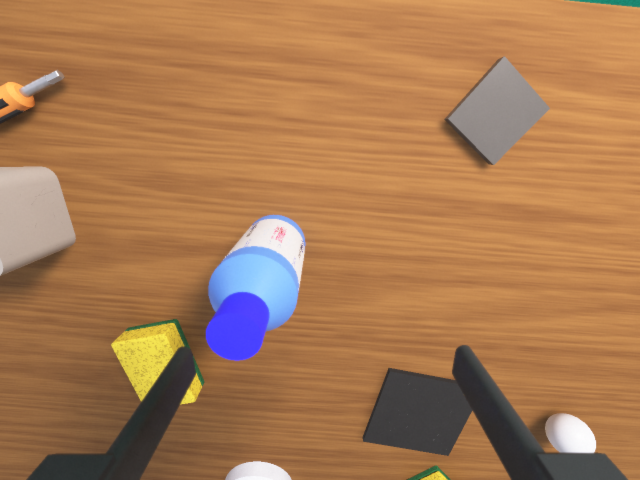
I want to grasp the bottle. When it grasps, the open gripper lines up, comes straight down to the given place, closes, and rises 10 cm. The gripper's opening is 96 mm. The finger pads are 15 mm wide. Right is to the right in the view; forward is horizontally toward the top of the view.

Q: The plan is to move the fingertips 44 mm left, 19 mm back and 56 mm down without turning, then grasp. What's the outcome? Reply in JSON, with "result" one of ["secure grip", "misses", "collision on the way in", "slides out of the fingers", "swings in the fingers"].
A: {"result": "secure grip"}

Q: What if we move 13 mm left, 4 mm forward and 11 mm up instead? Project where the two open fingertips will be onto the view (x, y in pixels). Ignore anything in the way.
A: (141, 375) and (429, 373)

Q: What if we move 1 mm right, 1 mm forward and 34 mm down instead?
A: (225, 308) and (423, 307)

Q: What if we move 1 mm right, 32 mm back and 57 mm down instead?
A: (243, 335) and (404, 334)

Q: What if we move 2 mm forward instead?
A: (194, 357) and (453, 356)
